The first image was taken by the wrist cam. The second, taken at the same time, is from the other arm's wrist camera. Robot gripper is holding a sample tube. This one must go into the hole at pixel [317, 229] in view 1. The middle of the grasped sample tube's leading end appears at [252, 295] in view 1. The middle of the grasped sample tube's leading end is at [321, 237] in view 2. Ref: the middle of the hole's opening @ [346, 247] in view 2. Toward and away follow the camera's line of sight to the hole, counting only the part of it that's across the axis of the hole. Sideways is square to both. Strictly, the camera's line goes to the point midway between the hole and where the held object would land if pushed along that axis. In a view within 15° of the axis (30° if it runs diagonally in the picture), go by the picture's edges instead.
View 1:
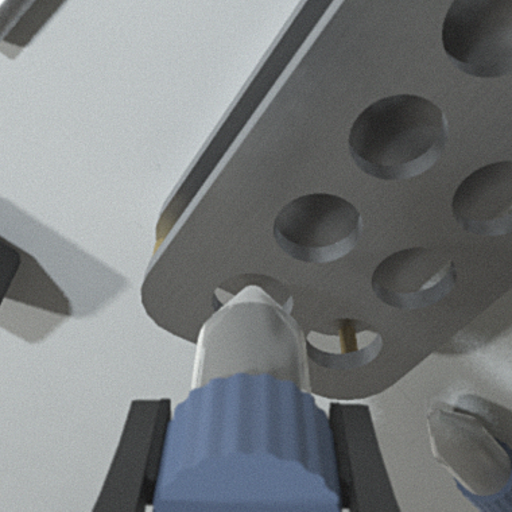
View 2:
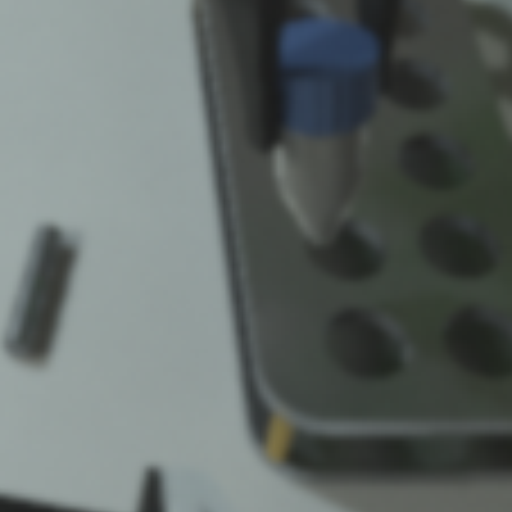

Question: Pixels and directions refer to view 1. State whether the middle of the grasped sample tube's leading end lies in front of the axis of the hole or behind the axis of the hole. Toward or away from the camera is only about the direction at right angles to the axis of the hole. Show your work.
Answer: View 1: tip at [252, 295], hole at [317, 229]
View 2: tip at [321, 237], hole at [346, 247]
Let g be the gap along the axis, d the offset away from view 1's camera, and s the offset to the right in view 1
s ≈ -13.6 mm
In view 1 it looks 11.8 mm out along the axis: 0.63 g + 0.77 d + 0.06 s = 11.8
In view 2 it looks 0.8 mm out along the axis: 0.62 g - 0.45 d + 0.64 s = 0.8
Solving: g = 17.1 mm, d = 2.4 mm
=> Behind
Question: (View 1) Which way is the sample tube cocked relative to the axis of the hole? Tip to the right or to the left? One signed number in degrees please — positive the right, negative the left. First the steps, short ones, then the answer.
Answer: Tip at [252, 295]
30 mm back along its center line: [250, 402]
If it were straight, that would be at [247, 432]
The difference has a component of 4.8 px to the right
At about 6.49 px/mm, that's 4.8 / 6.49 = 0.7 mm
Its rear end leans asin(0.7 / 30) = 1° that way, so its tip points to the left
=> -1
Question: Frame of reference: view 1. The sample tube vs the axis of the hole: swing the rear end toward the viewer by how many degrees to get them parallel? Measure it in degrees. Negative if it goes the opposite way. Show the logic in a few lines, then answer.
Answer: Tip at [252, 295]
30 mm back along its center line: [250, 402]
If it were straight, that would be at [247, 432]
The difference has a component of 25.9 px toward the viewer
At about 3.93 px/mm, that's 25.9 / 3.93 = 6.6 mm
Its rear end leans asin(6.6 / 30) = 13° that way, so its tip points away from the viewer
=> -13
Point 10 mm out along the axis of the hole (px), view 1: [320, 260]
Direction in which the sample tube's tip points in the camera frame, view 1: [0.00, -0.40, 0.91]
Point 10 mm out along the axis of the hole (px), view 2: [352, 221]
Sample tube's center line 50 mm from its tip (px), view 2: [320, 54]
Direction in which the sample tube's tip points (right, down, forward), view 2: [0.14, 0.81, 0.57]
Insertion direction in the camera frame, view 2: [0.04, 0.69, 0.73]
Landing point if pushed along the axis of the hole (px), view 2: [311, 282]
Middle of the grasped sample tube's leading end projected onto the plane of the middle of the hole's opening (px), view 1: [254, 239]
